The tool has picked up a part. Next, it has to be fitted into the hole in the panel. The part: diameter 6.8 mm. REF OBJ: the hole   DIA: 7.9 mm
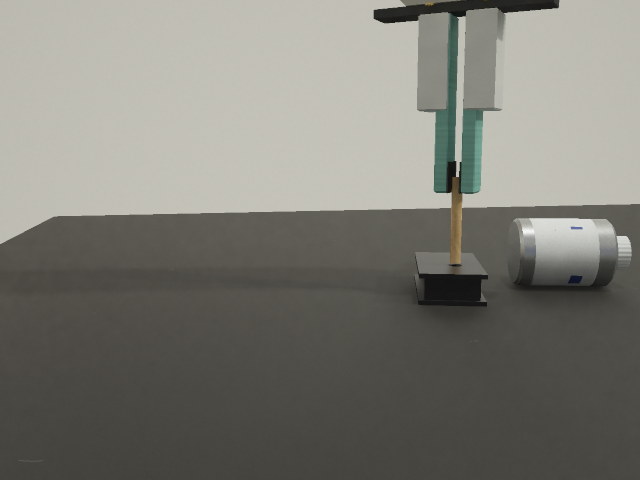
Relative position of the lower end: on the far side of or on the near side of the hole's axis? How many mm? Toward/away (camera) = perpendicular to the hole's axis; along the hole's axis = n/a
Can't tell exactly from this view: probably between 11 mm to the near side and 4 mm to the far side. I'd look again from closer, or from another side.

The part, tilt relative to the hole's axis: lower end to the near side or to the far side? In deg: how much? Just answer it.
0.0°

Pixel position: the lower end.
[455, 262]

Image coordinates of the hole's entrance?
[454, 265]

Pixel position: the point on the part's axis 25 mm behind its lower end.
[456, 224]

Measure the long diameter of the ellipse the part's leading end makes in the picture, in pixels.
11 px

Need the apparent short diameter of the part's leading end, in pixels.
2 px

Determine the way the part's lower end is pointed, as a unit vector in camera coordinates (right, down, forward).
[0.00, 0.99, 0.15]

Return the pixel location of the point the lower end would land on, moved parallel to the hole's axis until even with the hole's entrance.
[455, 265]

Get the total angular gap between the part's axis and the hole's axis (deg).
0.1°
